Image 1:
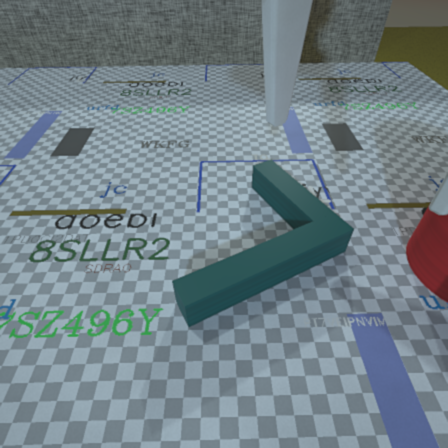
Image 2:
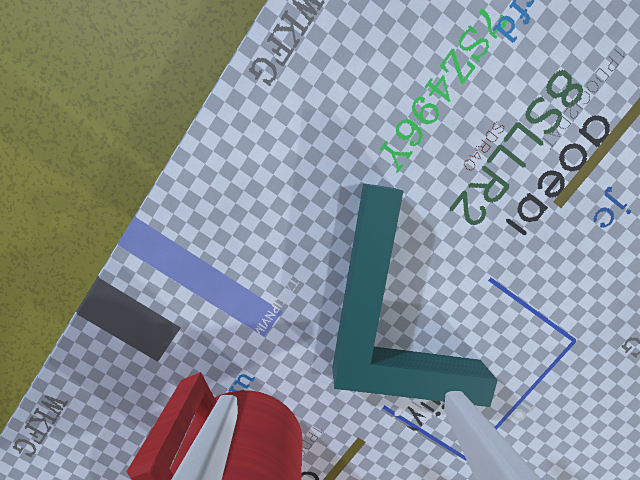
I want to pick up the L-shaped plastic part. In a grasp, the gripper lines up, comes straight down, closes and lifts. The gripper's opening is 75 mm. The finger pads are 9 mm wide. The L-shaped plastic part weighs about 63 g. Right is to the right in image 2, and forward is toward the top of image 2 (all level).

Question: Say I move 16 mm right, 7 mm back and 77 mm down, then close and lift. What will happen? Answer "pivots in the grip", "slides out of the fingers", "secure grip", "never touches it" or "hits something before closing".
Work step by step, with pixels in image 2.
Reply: Open fingertips: (293, 328) and (424, 327)
Their height above the table: 11 mm
Way in: clear.
The fingers overlap it by 11 mm from their tips.
Width at the pads: 18 mm
Once gripped, the pads press on it about 5° from head-on.
Weight: about 63 g
Center of mass: (388, 323), 18 mm horizontally from the middle of where it's gripped
The pads can hold that.
Answer: secure grip
